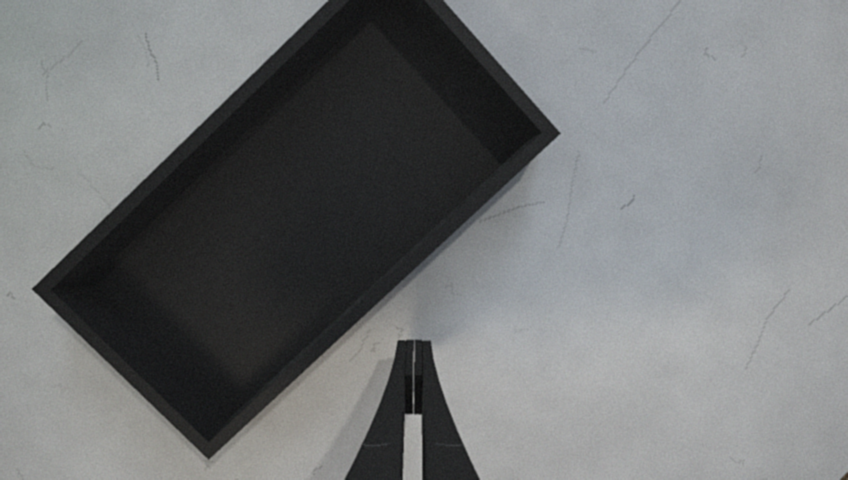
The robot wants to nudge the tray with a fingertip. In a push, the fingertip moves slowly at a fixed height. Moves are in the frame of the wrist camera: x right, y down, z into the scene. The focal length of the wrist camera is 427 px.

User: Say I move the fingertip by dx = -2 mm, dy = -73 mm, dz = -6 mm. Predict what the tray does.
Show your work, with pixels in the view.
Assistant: The push goes from (413, 358) to (405, 125).
In the view, it goes mostly up.
The center of mass is at (306, 210). Projected to the push's height, it's at (301, 211).
The push's line passes right of the center of mass.
Pushing up, right of the center of mass, turns it counterclockwise.
Answer: It slides, and turns counterclockwise by about 25° (seen from above).

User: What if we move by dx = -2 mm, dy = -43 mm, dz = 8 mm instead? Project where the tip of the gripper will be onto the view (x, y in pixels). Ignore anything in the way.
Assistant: (408, 225)

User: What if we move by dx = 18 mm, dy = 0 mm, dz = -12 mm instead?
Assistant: (475, 369)

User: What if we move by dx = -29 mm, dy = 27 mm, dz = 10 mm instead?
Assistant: (331, 428)
